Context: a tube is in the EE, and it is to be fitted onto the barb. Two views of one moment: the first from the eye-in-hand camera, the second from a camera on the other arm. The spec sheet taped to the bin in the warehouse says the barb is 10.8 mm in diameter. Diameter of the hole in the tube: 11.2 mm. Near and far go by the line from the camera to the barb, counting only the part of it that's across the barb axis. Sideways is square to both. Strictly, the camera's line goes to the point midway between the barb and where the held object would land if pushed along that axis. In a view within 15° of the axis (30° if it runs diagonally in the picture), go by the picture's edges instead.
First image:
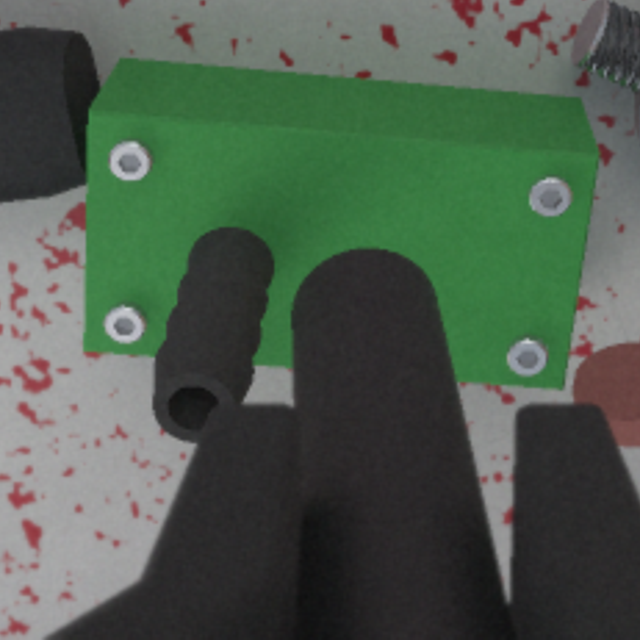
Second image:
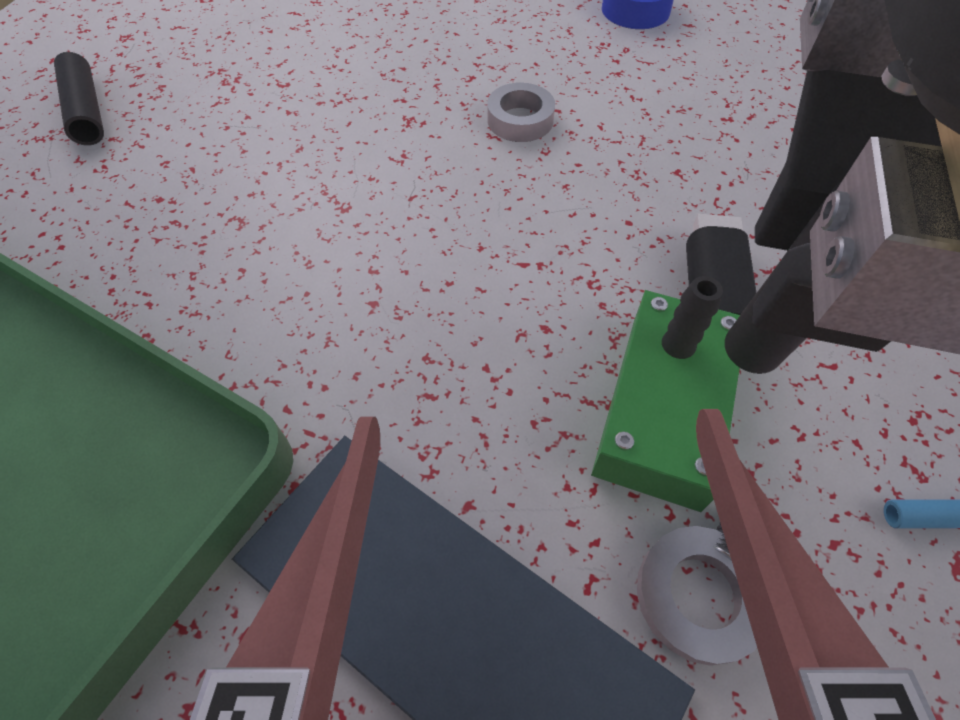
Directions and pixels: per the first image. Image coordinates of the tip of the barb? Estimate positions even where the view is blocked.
[194, 408]
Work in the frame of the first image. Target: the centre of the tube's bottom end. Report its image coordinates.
[365, 312]
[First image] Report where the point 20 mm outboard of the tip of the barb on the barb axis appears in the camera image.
[156, 553]
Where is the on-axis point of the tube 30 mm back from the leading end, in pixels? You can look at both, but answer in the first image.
[391, 527]
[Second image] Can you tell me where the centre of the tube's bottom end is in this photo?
[753, 348]
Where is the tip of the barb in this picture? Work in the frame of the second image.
[707, 288]
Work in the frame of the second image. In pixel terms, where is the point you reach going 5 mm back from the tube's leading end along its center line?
[761, 338]
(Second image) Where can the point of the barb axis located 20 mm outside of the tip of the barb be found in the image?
[732, 236]
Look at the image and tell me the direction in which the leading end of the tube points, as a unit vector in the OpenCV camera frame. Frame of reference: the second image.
[0.01, 0.45, 0.89]
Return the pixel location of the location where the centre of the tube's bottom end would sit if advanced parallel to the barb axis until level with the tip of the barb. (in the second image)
[751, 350]
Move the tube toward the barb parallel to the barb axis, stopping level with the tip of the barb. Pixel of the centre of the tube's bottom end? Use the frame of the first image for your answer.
[365, 305]
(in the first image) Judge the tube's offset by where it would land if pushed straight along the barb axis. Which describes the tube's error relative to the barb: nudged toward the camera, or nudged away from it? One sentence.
It's nudged toward the camera.
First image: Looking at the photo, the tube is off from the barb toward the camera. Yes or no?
Yes
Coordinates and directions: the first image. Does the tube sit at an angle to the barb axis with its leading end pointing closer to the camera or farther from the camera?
farther
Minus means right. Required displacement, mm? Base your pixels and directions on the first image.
15.3 mm
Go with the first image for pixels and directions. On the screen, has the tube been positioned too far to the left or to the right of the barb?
It has been positioned too far to the right.
